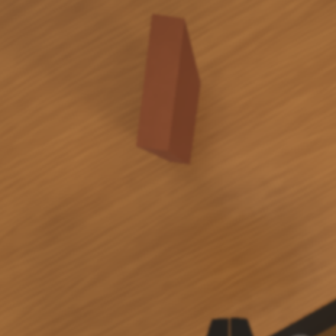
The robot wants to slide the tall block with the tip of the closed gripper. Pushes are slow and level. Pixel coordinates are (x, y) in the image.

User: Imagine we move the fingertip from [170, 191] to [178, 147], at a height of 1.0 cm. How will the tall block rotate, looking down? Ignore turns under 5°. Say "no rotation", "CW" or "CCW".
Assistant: no rotation
